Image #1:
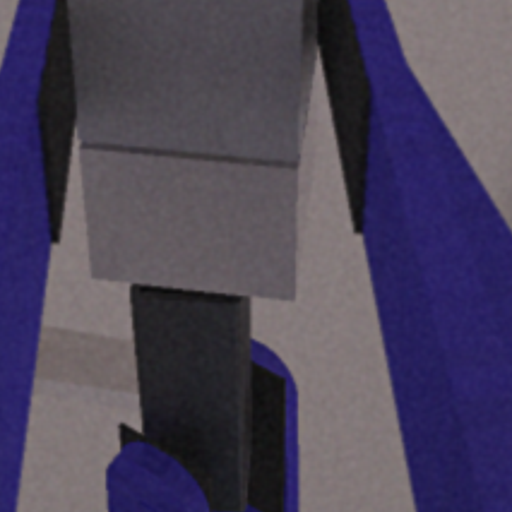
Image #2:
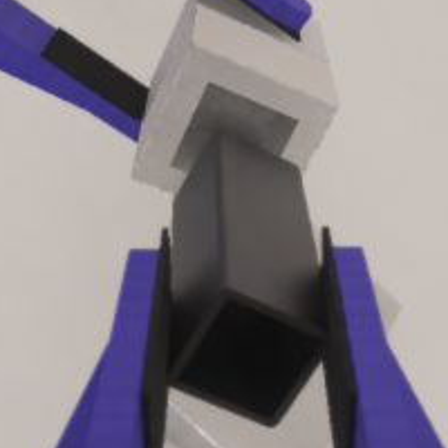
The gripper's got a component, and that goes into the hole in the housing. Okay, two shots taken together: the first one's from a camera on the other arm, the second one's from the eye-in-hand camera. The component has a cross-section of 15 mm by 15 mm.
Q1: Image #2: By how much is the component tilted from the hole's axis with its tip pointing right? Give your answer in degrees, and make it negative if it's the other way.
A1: -2

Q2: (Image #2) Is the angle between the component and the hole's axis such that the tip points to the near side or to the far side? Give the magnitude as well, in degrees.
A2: 1° to the near side

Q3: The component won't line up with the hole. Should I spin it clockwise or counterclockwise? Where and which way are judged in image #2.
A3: Spin it 4° counterclockwise.

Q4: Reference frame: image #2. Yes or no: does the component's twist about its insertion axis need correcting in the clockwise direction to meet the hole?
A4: No

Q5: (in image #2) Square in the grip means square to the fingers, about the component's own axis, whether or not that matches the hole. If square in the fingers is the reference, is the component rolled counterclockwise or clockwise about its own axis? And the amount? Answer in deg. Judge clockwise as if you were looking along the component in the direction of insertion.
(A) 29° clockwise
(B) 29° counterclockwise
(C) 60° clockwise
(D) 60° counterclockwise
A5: A

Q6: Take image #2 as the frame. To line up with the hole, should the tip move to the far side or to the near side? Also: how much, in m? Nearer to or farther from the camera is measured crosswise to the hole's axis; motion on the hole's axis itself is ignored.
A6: 0.004 m to the near side
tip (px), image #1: [191, 257]
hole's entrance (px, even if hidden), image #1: [210, 220]
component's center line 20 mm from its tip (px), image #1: [196, 354]
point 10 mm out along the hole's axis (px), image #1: [211, 275]
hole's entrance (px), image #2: [233, 143]
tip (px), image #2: [236, 187]
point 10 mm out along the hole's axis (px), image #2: [233, 168]
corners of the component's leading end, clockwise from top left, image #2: [215, 125], [302, 168], [255, 245], [169, 205]
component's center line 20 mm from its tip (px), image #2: [241, 249]
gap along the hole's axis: 0.009 m
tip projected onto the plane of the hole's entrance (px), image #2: [235, 163]
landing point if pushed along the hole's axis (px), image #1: [189, 208]

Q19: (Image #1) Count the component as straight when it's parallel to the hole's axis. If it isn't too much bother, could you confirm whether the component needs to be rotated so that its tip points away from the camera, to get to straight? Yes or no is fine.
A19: Yes
